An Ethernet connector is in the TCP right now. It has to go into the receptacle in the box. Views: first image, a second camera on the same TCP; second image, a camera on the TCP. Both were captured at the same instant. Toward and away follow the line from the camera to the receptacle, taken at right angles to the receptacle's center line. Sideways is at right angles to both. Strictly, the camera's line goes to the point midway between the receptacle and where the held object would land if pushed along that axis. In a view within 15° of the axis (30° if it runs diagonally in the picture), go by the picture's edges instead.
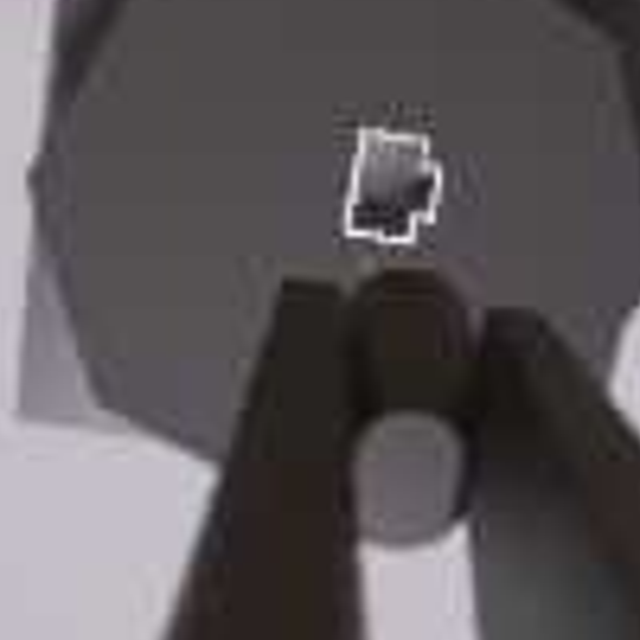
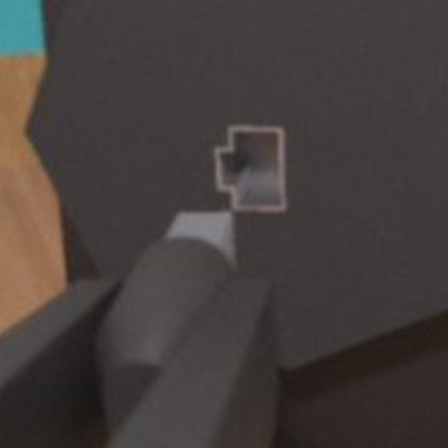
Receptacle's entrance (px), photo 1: (386, 186)
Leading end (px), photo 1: (396, 308)
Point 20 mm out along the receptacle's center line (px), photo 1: (391, 235)
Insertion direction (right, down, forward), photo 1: [-0.03, -0.33, 0.95]
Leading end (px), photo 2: (208, 255)
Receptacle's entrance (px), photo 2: (257, 169)
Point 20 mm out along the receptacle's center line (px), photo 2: (236, 205)
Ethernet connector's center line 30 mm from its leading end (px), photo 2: (163, 361)
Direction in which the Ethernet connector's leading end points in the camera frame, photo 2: [-0.03, -0.34, 0.94]
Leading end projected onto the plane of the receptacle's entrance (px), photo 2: (258, 167)
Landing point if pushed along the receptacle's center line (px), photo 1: (384, 188)

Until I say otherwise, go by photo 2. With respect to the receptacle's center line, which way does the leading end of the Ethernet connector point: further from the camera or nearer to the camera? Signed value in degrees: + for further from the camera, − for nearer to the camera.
-1

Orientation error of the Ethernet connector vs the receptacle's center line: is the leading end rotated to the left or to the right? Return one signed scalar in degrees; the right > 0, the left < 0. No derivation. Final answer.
-3

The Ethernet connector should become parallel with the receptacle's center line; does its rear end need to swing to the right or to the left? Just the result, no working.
Left

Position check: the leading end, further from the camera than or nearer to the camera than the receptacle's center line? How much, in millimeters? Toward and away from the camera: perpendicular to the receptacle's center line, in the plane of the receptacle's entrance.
Nearer, 0.3 mm
